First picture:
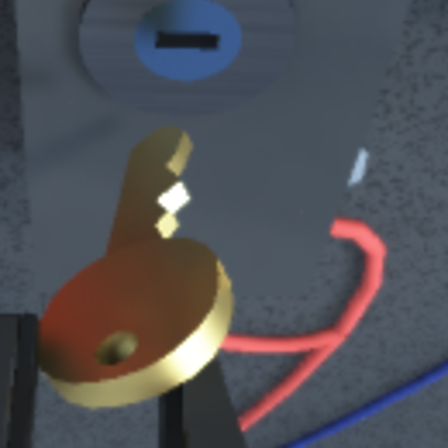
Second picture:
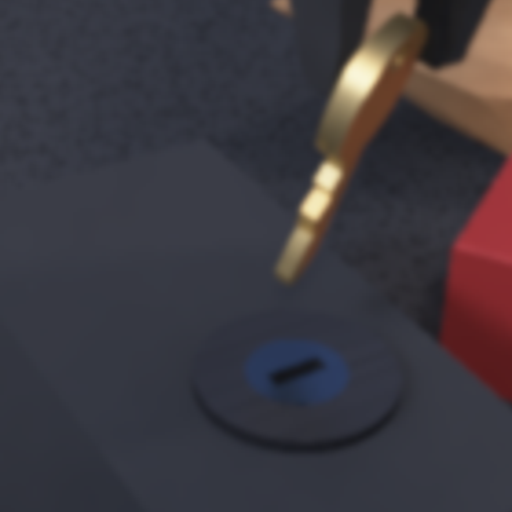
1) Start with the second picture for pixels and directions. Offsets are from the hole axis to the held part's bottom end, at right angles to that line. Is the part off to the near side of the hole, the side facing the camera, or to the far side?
far

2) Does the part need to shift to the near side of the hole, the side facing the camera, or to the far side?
near

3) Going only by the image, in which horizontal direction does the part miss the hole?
Leftward

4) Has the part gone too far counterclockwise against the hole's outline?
Yes

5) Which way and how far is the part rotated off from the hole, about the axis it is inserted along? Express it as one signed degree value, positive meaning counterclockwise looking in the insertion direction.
+29°

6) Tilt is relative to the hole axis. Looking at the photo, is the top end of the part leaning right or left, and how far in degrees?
Right, 15°

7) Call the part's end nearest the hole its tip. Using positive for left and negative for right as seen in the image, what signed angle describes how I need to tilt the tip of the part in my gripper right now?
-15°

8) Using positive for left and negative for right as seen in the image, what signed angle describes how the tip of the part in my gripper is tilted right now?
15°

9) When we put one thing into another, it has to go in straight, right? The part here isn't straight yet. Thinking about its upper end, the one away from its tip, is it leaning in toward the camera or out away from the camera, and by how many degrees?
In toward the camera, 8 degrees.

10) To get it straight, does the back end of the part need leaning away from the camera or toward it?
Away from the camera

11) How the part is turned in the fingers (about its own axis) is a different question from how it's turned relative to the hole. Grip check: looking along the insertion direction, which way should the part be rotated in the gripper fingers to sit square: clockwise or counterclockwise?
Clockwise
